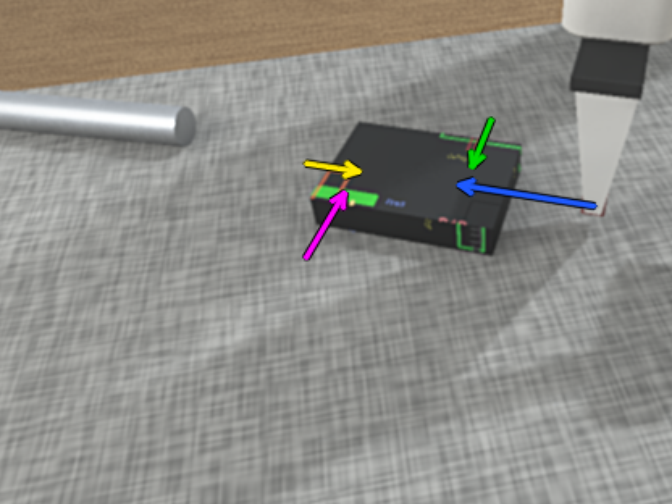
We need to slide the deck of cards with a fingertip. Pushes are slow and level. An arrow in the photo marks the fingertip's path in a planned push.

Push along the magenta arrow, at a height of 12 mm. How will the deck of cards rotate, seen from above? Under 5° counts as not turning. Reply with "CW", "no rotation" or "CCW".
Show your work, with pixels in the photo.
The push goes from [306, 257] to [344, 193].
In the photo, it goes mostly up.
The center of mass is at [420, 183].
The push's line passes left of the center of mass.
Pushing up, left of the center of mass, turns it clockwise.
Answer: CW
